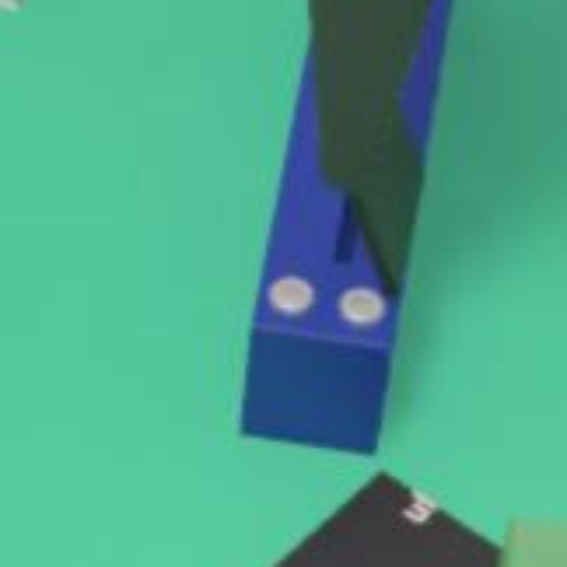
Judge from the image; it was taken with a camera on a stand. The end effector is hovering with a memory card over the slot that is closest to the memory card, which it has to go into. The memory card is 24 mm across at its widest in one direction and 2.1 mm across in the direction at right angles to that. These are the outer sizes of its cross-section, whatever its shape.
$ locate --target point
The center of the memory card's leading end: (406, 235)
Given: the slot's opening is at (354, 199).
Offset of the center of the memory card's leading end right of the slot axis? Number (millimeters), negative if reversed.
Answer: 7.6
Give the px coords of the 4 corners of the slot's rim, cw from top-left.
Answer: (356, 137), (374, 139), (351, 263), (333, 260)
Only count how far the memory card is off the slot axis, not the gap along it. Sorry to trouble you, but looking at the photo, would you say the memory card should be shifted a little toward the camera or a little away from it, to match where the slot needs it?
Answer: away
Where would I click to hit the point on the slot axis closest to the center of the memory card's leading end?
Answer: (357, 178)
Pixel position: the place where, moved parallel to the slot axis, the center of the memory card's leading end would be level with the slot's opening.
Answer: (403, 255)
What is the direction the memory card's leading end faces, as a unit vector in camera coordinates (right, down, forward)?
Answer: [0.32, 0.69, 0.65]
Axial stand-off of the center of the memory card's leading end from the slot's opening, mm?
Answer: 4.0 mm
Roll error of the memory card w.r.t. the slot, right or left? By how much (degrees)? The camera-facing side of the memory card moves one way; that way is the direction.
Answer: Left, 2°
